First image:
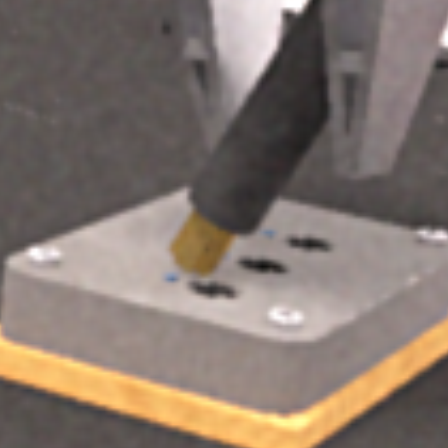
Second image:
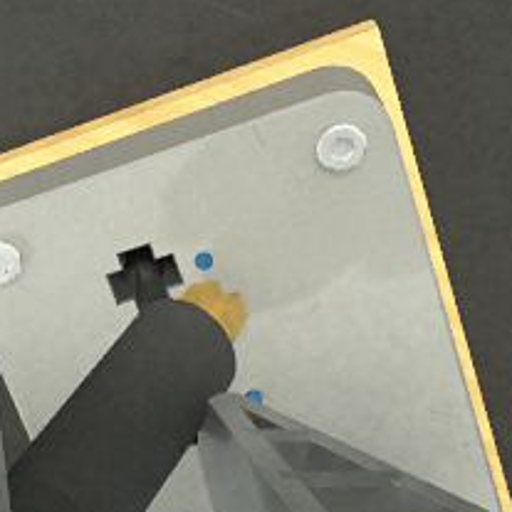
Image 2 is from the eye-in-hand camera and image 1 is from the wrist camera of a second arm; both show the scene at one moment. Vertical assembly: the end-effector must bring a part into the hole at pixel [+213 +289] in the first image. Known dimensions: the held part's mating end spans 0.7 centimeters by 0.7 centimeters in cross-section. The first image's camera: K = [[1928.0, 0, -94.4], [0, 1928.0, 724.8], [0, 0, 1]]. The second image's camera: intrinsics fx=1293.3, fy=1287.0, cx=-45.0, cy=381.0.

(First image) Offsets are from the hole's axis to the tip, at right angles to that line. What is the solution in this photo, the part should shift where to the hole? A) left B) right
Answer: B
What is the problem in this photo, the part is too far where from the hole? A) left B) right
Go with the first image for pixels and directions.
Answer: A
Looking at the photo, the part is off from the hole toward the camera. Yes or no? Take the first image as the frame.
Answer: No
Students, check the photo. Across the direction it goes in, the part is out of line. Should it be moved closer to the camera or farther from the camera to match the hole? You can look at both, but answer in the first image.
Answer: Closer
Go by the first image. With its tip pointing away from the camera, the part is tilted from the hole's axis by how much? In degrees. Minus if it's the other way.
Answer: 10
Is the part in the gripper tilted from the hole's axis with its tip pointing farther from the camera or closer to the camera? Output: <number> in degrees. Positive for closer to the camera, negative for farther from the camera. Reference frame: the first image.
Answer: -10
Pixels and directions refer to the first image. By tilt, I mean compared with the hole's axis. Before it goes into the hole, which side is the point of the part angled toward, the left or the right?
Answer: It's angled toward the left.
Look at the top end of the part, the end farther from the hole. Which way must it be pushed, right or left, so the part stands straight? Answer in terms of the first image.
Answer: Left
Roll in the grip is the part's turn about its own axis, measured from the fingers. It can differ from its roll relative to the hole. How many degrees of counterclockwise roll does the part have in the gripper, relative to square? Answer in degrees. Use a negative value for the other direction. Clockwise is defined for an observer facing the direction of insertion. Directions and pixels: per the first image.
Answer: 29
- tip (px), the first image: (189, 262)
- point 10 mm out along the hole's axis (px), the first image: (224, 220)
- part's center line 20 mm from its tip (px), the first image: (262, 147)
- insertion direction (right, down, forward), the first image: [-0.09, 0.87, 0.49]
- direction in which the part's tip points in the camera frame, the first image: [-0.42, 0.66, 0.63]
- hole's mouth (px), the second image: (144, 279)
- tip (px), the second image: (216, 307)
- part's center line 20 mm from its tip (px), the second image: (141, 406)
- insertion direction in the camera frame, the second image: [0.14, -0.46, 0.88]
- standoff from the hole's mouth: 1 mm
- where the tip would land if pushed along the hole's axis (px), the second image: (215, 302)
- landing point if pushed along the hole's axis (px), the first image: (188, 272)
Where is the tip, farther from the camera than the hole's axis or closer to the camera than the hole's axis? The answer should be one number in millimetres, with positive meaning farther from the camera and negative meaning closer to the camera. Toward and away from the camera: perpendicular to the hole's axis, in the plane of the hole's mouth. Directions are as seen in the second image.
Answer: 3
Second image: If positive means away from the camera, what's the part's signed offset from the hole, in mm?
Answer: +3 mm
